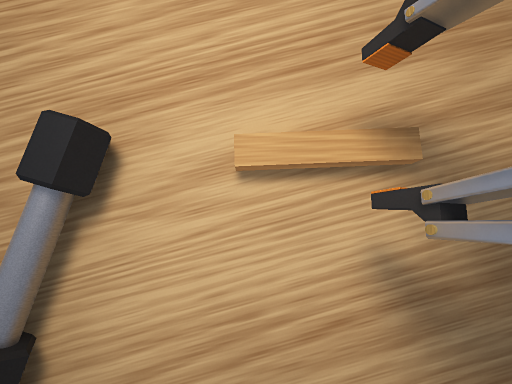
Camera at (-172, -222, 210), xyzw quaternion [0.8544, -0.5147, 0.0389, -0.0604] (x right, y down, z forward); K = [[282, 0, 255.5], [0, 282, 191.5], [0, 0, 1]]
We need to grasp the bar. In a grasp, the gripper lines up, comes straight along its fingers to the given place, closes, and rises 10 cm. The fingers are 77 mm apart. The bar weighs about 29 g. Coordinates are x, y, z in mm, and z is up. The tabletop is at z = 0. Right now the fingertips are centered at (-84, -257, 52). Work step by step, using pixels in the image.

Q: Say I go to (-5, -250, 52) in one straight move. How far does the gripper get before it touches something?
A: Path of the gripper's tip: (378, 127) to (419, 14)
Height above the table: 52 mm to 52 mm
Nothing is in the way.
Answer: All the way
